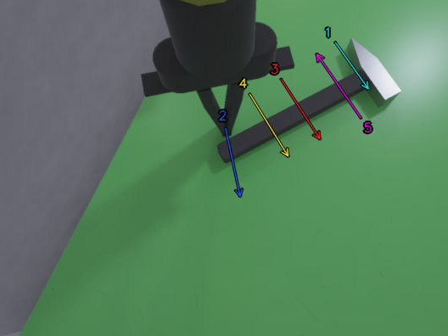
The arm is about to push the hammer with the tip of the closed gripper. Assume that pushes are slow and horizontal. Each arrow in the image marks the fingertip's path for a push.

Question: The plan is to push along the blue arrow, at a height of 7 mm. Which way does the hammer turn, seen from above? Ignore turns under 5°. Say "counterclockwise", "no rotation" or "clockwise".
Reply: counterclockwise
